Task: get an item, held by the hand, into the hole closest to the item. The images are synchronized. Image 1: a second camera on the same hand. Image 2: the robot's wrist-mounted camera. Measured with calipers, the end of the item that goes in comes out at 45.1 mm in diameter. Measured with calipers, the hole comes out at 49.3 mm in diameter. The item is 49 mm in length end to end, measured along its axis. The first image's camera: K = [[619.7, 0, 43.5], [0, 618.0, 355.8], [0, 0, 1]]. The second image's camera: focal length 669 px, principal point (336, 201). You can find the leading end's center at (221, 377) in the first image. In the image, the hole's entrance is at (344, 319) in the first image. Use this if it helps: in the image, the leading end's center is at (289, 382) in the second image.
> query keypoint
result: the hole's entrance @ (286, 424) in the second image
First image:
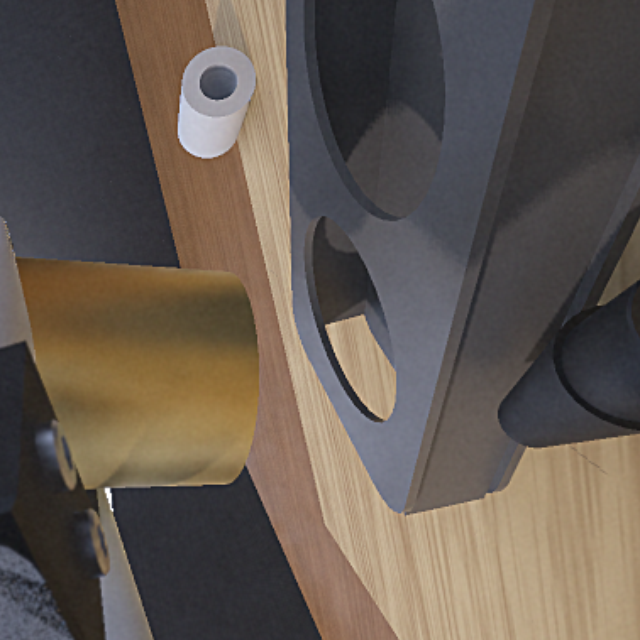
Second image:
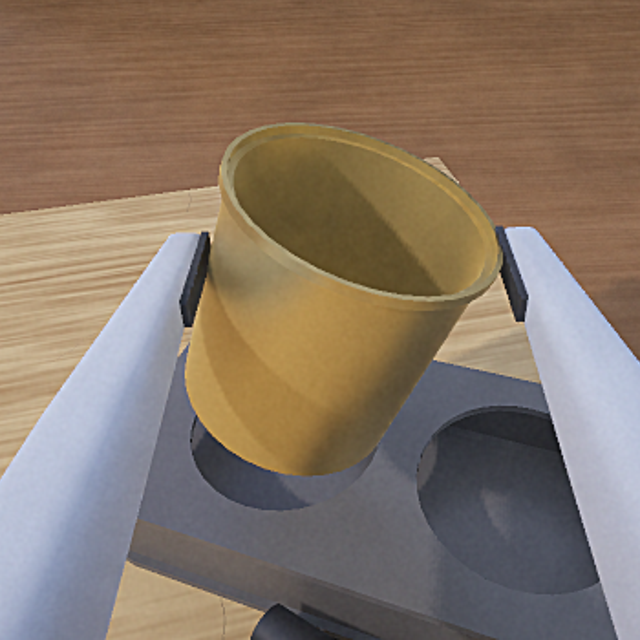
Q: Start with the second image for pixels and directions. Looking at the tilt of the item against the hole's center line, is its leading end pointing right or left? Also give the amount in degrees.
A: left, 20 deg
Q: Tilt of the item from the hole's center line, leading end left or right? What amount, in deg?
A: left, 20 deg
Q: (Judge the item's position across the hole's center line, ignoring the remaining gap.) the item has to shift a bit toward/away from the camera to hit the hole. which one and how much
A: away, 16 mm
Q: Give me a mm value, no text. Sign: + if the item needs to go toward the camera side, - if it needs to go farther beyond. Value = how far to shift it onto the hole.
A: -16
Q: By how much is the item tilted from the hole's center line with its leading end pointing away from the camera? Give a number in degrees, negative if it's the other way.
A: 4
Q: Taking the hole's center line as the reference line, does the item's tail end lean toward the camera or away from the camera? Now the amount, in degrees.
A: toward, 4 deg
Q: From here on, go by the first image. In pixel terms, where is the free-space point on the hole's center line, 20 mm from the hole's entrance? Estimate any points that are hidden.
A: (257, 343)
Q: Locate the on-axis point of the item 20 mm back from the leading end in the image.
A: (128, 375)
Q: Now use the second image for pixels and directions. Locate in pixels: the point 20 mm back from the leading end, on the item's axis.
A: (317, 315)
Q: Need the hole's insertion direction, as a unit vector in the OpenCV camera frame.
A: [0.03, 0.86, 0.52]
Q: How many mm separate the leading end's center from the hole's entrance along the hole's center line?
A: 32 mm
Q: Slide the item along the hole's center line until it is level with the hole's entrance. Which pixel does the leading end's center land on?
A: (298, 476)
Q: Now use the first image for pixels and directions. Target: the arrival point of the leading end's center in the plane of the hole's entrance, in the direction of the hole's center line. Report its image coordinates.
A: (373, 336)
